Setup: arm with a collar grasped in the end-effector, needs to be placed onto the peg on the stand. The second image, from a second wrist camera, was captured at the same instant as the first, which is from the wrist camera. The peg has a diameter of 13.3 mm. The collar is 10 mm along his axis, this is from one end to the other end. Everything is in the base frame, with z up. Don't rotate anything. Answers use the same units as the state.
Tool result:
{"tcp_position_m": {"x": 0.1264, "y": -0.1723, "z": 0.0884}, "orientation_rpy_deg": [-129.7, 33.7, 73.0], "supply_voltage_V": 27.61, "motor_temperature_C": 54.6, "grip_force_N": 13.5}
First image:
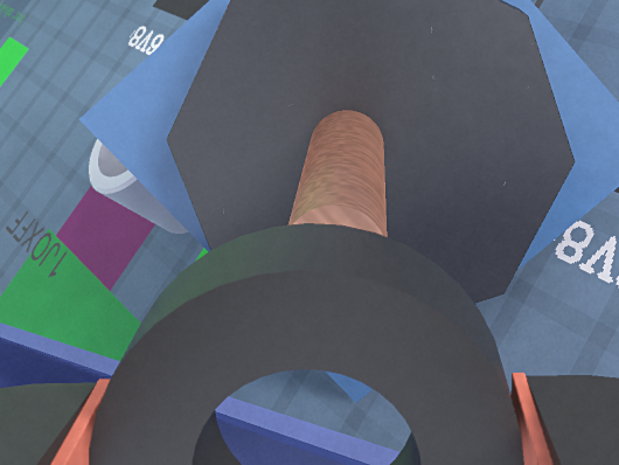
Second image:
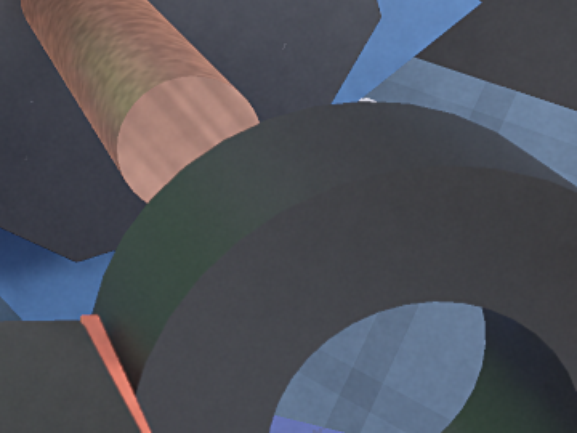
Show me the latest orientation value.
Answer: [-129.7, 33.7, 73.0]
